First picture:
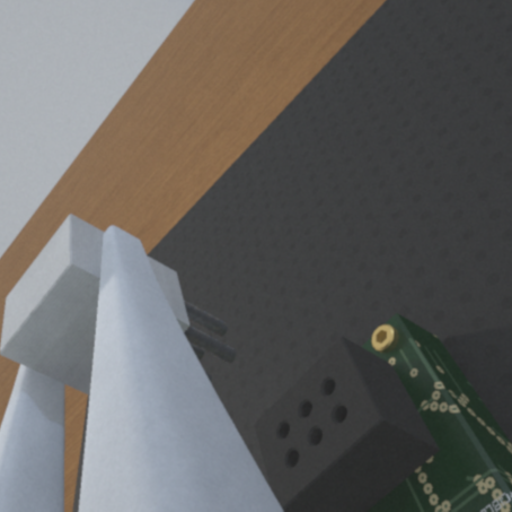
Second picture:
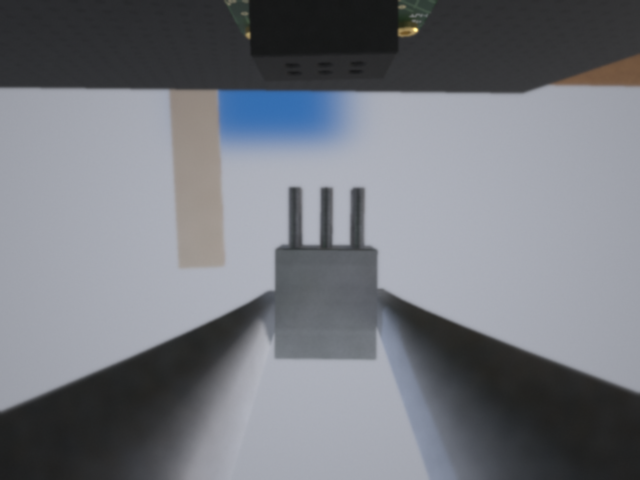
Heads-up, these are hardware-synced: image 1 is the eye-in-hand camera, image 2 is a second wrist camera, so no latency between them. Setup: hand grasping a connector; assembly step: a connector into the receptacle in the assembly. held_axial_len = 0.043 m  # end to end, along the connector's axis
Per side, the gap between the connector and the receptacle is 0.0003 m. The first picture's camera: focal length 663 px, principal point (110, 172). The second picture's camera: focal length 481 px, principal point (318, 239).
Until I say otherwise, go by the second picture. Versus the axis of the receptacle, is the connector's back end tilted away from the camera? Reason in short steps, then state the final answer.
If it were straight, the connector would be seen about 90° from end-on
It's seen about 87° from end-on
Its back end leans 90 - 87 = 3° toward the camera, so its tip points away from the camera
So: no

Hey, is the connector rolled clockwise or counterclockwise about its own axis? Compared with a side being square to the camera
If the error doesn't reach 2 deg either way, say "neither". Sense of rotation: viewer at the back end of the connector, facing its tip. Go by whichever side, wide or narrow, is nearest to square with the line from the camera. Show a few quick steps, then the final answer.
Across its tip, its midline runs from (291, 188) to (361, 188)
Square to the camera, that would run from (291, 188) to (361, 188)
So it's rolled about 0°
So: neither

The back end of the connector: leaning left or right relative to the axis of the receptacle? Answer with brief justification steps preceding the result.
Tip at (326, 188)
30 mm back along its center line: (325, 303)
If it were straight, that would be at (328, 301)
The difference has a component of 3.3 px left
At about 3.78 px/mm, that's 3.3 / 3.78 = 0.9 mm
Its back end leans asin(0.9 / 30) = 2° that way, so its tip points right
So: left
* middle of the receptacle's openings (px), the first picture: (309, 421)
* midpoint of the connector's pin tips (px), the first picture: (203, 366)
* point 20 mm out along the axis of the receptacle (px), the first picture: (240, 386)
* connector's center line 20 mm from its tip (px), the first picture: (128, 328)
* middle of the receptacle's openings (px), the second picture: (324, 69)
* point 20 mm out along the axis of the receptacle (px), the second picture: (325, 149)
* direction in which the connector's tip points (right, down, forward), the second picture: [0.01, -1.00, -0.05]
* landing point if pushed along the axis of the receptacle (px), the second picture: (324, 69)
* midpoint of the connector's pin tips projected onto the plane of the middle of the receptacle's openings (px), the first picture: (309, 421)
